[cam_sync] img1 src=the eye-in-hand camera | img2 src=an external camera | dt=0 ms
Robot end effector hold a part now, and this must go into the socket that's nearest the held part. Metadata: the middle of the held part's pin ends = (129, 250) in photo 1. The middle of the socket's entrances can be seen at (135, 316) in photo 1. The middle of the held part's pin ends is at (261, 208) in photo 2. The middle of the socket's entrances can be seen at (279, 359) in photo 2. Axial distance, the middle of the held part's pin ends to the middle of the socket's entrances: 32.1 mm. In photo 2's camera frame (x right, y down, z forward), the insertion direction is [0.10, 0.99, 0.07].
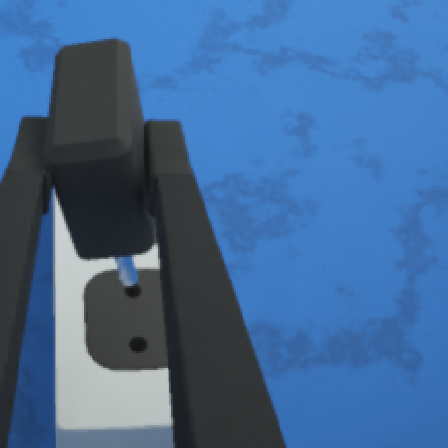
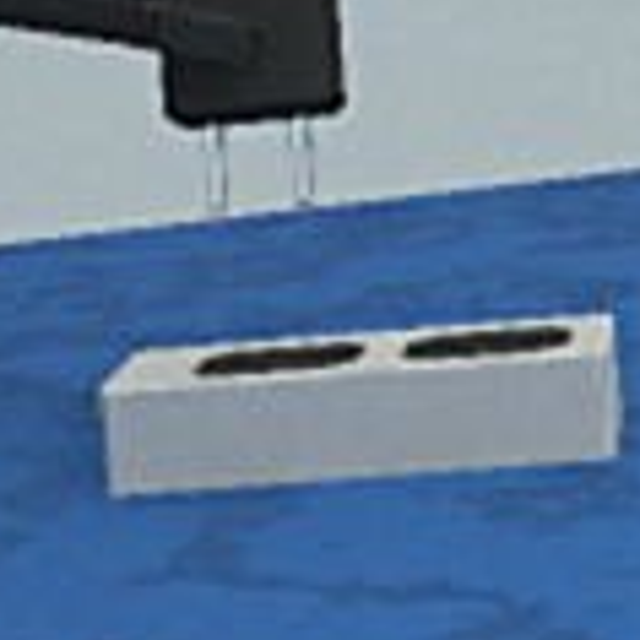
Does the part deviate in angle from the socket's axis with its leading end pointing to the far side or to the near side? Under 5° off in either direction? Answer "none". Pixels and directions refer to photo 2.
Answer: near side

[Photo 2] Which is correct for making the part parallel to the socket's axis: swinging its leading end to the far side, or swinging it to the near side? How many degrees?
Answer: 12° to the far side

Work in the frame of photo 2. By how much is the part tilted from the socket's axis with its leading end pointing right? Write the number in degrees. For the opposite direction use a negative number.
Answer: -2

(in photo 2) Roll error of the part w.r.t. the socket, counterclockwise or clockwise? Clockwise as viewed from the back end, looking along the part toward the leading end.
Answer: clockwise

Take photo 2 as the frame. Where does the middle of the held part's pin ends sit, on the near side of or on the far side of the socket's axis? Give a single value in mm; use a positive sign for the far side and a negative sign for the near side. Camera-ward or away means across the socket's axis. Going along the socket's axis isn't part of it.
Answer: 4

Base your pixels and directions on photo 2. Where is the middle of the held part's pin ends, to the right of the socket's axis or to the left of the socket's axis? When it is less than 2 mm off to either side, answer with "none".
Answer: none
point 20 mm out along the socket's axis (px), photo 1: (139, 275)
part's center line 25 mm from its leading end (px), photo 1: (112, 183)
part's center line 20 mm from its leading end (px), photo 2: (255, 115)
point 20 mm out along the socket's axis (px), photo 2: (270, 266)
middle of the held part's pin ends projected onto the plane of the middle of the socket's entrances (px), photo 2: (277, 356)
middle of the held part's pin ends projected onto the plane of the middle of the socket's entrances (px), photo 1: (123, 320)
